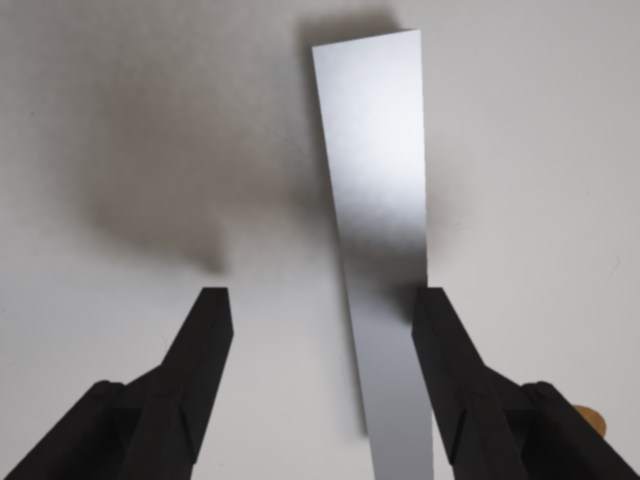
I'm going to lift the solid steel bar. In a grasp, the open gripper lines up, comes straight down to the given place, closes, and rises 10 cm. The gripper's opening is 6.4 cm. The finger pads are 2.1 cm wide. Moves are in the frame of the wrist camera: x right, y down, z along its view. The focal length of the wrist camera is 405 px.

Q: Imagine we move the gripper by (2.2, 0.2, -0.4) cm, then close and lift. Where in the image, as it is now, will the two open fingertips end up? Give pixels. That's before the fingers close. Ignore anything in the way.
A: (293, 320) and (480, 320)

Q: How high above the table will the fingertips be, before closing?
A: 3.3 cm

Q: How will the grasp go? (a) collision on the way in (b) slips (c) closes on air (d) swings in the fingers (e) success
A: c

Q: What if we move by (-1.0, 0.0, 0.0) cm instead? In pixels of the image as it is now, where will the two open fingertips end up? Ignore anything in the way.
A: (201, 312) and (384, 312)

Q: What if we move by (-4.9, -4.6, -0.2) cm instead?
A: (89, 180) and (274, 180)

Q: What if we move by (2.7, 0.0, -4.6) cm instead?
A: (301, 347) and (573, 347)

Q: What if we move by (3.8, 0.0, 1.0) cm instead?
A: (338, 307) and (509, 307)

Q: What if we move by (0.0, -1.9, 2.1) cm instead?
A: (242, 256) and (402, 256)
